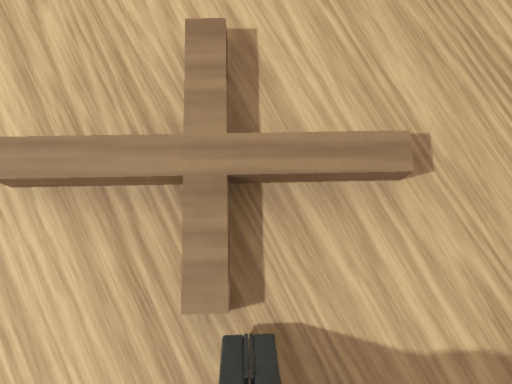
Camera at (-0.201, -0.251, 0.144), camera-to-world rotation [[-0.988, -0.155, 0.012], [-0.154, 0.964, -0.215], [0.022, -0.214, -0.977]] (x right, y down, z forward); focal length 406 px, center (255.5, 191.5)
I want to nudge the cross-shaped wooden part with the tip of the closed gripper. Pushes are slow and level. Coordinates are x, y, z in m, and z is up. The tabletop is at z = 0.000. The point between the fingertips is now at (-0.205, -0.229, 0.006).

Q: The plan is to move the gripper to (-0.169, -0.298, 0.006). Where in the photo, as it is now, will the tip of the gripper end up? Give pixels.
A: (181, 135)

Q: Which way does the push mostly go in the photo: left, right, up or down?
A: up

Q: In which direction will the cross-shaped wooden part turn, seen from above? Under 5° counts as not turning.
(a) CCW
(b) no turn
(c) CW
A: c
